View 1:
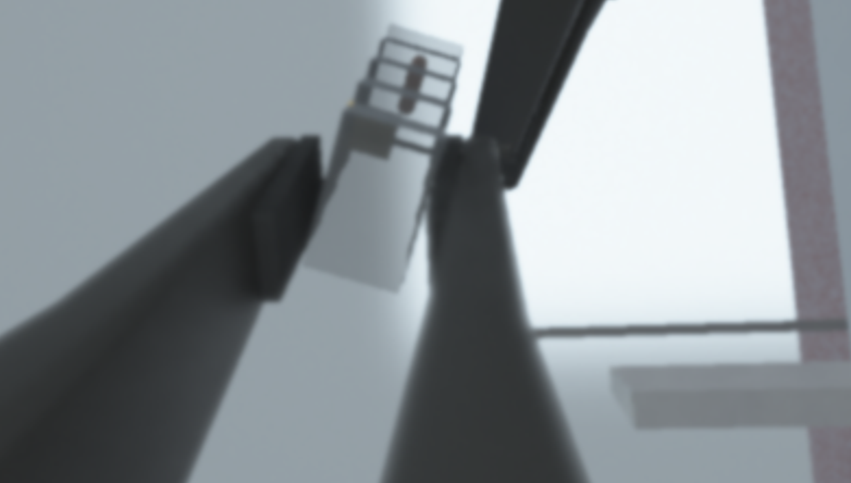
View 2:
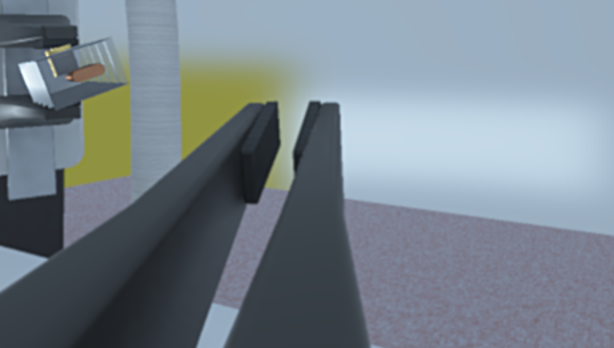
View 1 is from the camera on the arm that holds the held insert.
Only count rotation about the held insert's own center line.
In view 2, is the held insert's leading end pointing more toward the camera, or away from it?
toward
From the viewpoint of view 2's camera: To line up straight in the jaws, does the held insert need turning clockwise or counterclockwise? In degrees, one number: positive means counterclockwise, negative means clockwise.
-18.0
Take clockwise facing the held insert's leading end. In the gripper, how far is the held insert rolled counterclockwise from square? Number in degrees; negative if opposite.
18.0
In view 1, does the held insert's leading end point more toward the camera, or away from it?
away
